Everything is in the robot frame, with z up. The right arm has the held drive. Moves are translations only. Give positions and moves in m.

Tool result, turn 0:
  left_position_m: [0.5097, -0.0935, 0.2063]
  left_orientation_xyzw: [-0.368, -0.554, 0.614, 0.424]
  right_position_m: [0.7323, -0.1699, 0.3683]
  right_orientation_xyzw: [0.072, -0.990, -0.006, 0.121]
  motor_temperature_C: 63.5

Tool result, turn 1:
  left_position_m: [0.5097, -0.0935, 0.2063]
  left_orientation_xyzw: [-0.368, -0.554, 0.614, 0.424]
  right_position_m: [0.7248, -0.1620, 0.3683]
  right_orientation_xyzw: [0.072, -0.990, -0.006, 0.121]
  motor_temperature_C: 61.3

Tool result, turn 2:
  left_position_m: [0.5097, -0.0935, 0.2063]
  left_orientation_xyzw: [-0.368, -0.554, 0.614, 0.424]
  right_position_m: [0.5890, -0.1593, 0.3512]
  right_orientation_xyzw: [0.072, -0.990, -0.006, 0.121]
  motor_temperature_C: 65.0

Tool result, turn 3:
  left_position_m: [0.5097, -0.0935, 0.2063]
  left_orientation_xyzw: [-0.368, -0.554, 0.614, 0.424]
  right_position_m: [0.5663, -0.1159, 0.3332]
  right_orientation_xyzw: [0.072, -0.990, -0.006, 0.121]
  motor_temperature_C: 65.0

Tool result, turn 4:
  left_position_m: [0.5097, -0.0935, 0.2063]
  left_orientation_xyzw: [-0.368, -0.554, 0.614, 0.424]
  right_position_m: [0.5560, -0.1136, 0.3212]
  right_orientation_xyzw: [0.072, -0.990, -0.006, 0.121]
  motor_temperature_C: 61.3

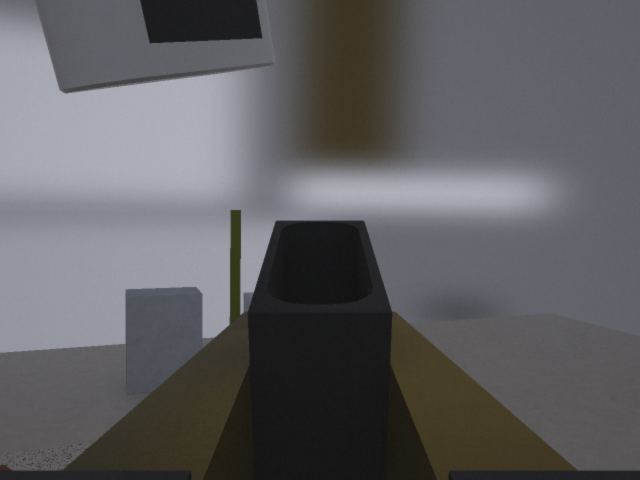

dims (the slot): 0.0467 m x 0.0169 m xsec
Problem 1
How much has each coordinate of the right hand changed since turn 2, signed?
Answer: [-0.0330, 0.0457, -0.0300]
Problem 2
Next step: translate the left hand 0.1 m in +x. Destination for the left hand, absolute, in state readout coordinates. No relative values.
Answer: [0.6097, -0.0935, 0.2063]
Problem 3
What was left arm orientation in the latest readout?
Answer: [-0.368, -0.554, 0.614, 0.424]
